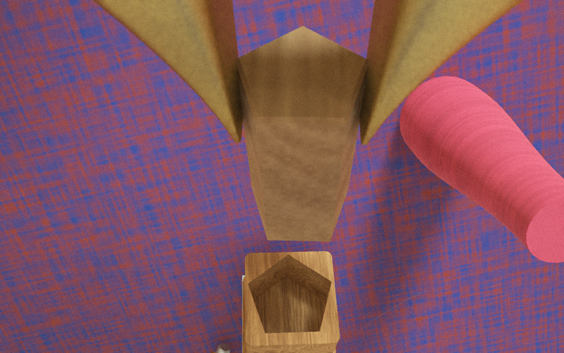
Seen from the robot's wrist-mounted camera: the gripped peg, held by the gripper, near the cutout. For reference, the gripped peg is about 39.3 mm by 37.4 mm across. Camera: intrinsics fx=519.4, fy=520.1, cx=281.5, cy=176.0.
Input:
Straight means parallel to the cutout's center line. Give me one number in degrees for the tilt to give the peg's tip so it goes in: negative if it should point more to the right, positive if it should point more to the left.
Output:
+3.1°

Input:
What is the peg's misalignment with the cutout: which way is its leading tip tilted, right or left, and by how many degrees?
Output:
Right, 3.1 degrees

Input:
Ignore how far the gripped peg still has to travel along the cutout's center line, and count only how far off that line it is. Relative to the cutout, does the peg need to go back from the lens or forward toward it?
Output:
Forward toward the lens, 18.6 mm.

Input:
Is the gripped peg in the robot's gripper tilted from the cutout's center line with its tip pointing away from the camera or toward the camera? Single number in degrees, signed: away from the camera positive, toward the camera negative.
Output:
1.0

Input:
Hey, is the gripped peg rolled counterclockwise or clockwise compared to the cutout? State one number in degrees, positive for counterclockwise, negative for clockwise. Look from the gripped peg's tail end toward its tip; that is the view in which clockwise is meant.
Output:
-4.3

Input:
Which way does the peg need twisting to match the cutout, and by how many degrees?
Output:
Counterclockwise, 4.3°
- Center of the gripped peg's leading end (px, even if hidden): x=299, y=204
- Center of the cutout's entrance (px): x=290, y=295
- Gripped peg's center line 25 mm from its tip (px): x=300, y=170
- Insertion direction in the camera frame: [-0.04, 0.54, 0.84]
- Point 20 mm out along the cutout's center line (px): x=292, y=280
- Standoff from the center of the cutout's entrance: 54.8 mm
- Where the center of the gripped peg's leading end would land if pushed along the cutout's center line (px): x=292, y=259
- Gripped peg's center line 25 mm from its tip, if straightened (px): x=303, y=170
